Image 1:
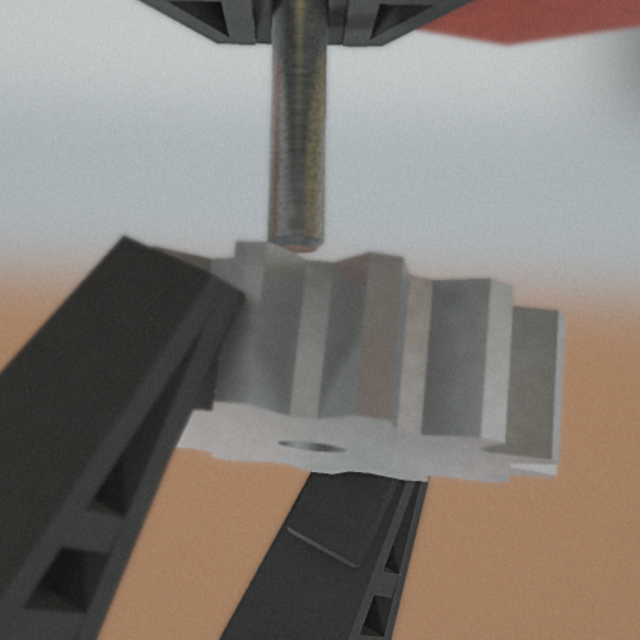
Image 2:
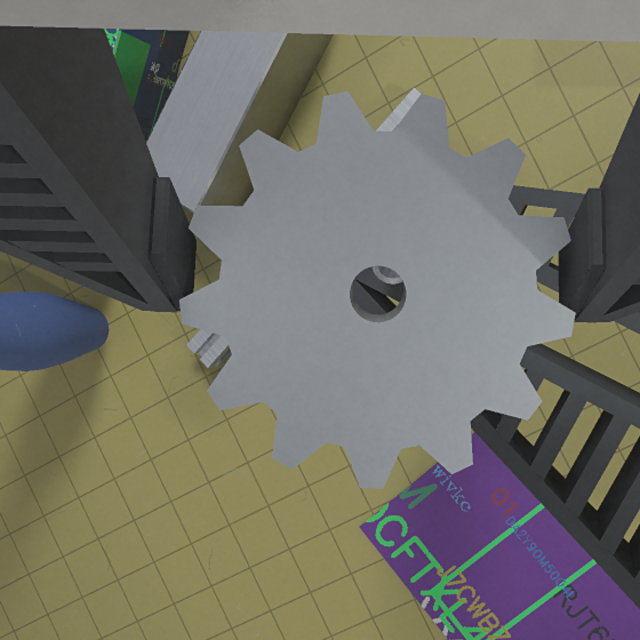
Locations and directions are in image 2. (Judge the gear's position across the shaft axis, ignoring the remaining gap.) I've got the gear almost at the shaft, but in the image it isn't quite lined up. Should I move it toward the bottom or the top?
top
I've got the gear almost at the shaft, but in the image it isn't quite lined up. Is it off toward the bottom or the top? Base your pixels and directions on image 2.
bottom
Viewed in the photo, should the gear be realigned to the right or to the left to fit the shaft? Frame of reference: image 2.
Right
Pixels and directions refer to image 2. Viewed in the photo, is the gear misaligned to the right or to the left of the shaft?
Left
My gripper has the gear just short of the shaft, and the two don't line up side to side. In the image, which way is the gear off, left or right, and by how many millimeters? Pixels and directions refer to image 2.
Left, 1 mm
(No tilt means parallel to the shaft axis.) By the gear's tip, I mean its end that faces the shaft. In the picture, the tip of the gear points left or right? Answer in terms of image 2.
left
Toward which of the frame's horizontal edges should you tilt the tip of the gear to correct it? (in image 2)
Toward the top edge
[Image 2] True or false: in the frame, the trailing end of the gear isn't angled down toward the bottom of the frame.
True
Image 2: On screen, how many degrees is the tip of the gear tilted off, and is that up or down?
3°, down
